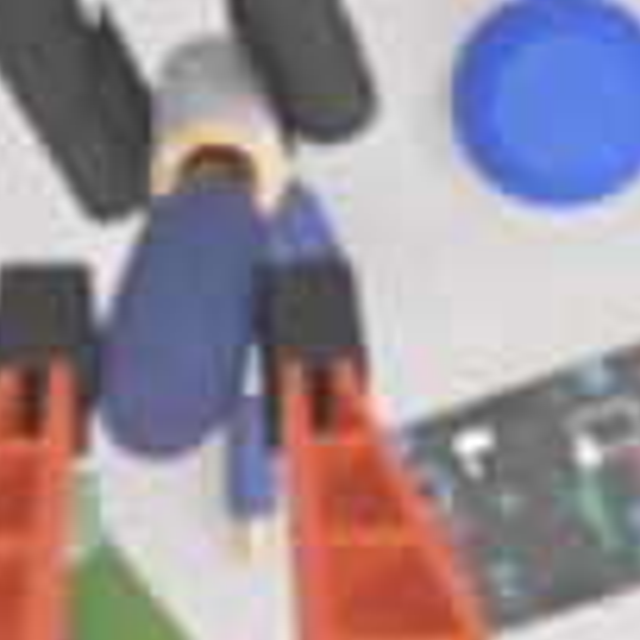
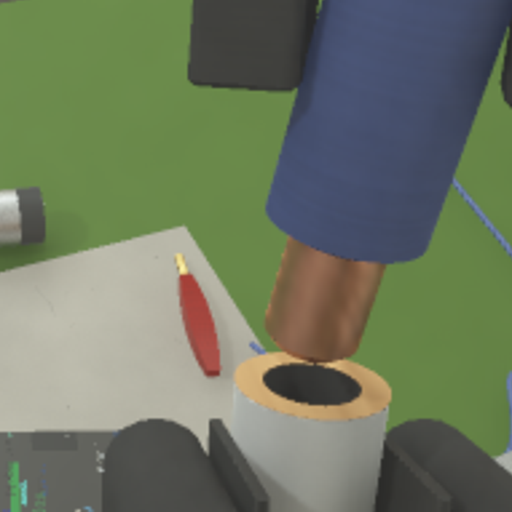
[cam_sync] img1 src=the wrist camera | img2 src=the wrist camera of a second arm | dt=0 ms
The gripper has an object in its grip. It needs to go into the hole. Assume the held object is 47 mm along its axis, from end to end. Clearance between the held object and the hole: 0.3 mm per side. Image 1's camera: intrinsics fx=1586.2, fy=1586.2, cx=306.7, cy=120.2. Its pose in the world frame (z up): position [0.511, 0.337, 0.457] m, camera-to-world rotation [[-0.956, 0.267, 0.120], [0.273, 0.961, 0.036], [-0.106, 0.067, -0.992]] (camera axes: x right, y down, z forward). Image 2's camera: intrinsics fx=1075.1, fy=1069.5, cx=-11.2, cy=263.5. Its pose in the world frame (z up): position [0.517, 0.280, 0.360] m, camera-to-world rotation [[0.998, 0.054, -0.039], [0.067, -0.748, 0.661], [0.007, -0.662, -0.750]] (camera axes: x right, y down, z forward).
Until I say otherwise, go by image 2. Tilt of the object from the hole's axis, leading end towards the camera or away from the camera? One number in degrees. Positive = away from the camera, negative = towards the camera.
6
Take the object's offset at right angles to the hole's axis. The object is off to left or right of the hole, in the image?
Left
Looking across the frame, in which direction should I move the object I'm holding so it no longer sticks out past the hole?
To the right.
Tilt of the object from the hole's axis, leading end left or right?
left
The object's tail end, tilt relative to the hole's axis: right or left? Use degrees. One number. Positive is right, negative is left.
9
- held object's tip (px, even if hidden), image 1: [224, 186]
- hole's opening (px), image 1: [217, 178]
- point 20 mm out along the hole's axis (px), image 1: [221, 274]
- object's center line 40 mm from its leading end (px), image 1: [165, 376]
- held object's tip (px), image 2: [307, 345]
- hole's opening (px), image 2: [311, 384]
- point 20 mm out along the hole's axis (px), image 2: [332, 203]
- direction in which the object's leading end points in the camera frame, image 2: [-0.12, 0.87, 0.48]
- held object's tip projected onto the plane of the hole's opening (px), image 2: [301, 391]
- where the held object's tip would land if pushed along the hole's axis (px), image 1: [223, 163]
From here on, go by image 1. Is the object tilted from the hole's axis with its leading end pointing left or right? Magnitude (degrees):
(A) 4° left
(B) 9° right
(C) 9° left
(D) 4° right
B
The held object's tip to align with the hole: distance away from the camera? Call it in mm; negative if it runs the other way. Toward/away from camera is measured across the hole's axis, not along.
2.1
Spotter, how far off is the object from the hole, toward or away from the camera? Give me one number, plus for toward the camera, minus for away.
+2.1 mm
